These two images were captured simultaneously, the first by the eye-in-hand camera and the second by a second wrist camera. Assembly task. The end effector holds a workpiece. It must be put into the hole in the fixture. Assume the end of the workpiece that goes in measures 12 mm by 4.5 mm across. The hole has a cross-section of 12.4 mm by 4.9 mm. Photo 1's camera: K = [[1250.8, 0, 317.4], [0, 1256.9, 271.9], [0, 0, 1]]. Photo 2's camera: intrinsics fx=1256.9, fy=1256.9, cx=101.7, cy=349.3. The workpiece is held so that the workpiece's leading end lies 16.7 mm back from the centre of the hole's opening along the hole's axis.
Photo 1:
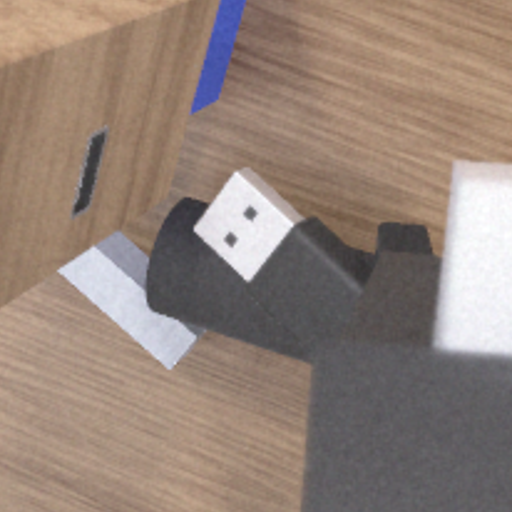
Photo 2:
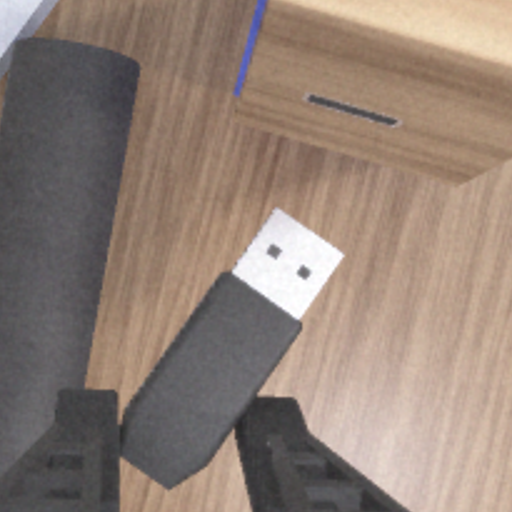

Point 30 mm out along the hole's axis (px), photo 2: x=287, y=318
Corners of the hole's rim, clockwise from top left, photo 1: x=90, y=138, x=106, y=129, x=88, y=206, x=72, y=215
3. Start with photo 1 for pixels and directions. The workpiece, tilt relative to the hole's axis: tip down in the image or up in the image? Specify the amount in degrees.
19° up
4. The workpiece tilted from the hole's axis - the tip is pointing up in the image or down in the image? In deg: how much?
19° up
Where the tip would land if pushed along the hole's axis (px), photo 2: x=342, y=122
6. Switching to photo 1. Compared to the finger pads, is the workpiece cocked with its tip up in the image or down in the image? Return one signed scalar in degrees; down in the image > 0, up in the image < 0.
-33
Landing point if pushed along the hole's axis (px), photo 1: x=122, y=154
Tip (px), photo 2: x=308, y=232
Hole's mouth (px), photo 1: x=89, y=173
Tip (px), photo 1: x=219, y=197
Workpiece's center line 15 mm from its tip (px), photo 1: x=292, y=265
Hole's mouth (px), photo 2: x=352, y=110
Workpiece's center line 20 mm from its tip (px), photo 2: x=230, y=343
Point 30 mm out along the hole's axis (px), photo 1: x=275, y=255
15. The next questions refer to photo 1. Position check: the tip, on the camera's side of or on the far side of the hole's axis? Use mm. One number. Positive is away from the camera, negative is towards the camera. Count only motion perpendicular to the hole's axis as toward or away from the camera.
9.2
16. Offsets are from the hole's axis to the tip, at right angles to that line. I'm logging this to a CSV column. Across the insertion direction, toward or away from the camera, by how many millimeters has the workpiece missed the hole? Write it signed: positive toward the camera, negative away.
-9.2
